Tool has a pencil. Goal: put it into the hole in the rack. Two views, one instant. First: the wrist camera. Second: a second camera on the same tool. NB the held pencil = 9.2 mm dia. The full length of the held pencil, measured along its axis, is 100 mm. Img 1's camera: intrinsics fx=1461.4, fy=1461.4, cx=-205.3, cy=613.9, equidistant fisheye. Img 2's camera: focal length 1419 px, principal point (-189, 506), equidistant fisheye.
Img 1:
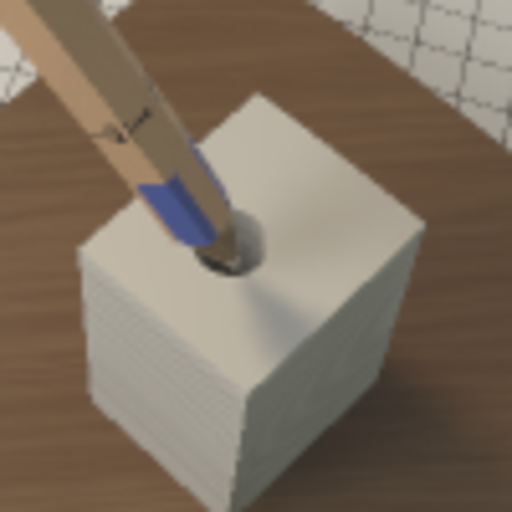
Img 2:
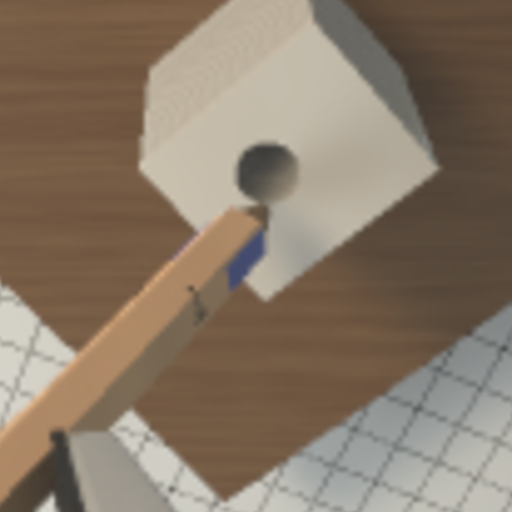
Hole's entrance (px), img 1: (230, 242)
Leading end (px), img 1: (235, 266)
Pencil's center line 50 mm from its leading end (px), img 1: (62, 30)
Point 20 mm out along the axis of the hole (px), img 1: (237, 151)
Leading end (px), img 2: (268, 204)
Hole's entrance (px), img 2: (268, 173)
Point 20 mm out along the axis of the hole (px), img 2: (273, 232)
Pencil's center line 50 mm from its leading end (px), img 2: (128, 354)
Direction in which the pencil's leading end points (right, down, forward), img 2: [0.58, -0.52, 0.63]
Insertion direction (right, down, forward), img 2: [0.24, -0.59, 0.77]
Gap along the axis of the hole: 1.3 mm
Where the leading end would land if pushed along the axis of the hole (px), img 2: (268, 200)
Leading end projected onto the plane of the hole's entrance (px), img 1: (234, 271)
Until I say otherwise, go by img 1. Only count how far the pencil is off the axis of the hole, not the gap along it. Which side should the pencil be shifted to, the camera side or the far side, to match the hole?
The far side, 4.2 mm.
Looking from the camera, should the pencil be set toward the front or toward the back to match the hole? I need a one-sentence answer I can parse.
It should be set toward the back.
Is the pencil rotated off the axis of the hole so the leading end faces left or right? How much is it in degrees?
Right, 21.6°
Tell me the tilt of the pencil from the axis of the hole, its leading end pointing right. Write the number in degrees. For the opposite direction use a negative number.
21.6
